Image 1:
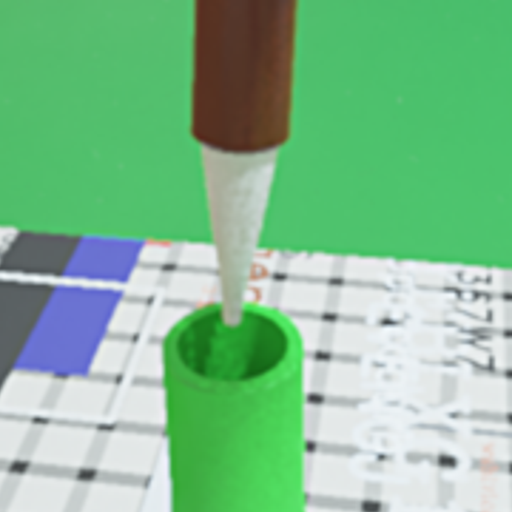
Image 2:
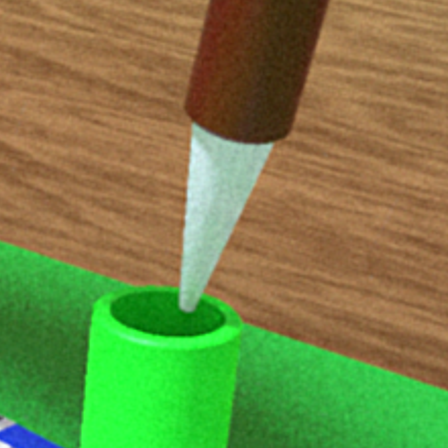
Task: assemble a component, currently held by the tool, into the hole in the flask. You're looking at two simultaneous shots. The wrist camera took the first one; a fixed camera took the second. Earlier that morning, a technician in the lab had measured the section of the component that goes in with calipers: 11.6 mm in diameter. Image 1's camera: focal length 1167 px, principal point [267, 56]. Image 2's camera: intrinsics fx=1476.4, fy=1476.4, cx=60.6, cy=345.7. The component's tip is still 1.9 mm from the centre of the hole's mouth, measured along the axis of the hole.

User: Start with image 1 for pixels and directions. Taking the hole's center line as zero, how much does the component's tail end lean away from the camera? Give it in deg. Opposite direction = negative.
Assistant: +10

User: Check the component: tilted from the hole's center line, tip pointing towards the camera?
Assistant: yes

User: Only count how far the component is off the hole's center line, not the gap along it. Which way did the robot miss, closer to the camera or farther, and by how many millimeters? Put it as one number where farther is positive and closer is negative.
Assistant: +2.9 mm

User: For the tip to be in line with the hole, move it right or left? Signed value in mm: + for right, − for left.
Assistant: 0.0

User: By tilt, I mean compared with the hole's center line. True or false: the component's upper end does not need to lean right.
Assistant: true

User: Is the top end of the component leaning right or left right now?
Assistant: Right
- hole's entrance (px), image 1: [232, 343]
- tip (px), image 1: [232, 321]
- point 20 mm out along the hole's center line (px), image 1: [229, 233]
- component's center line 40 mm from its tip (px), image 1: [242, 71]
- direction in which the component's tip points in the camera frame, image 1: [-0.05, 0.96, 0.26]
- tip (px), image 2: [186, 307]
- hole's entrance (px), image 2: [167, 313]
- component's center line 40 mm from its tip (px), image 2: [255, 49]
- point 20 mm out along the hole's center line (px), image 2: [181, 183]
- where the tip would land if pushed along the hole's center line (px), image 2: [185, 319]
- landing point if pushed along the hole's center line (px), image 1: [232, 331]

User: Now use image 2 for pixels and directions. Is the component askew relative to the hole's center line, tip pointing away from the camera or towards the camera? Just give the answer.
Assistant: away

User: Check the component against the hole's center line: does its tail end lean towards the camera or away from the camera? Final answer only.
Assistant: towards
